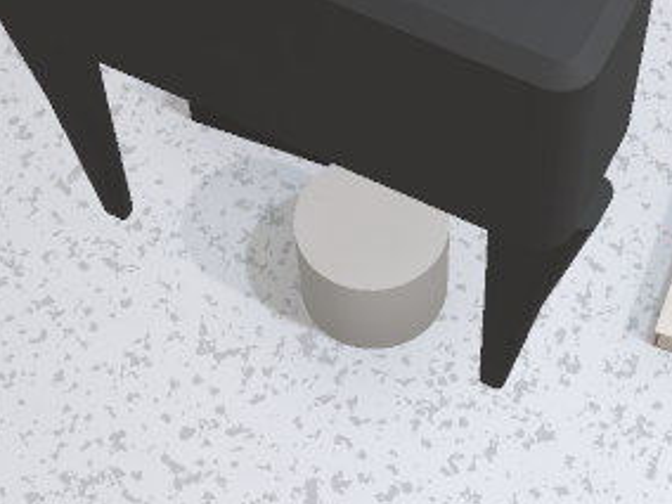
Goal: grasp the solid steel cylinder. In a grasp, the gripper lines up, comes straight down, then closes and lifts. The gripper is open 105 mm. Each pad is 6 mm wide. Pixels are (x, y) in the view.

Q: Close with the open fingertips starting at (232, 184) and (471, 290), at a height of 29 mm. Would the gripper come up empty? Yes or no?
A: No
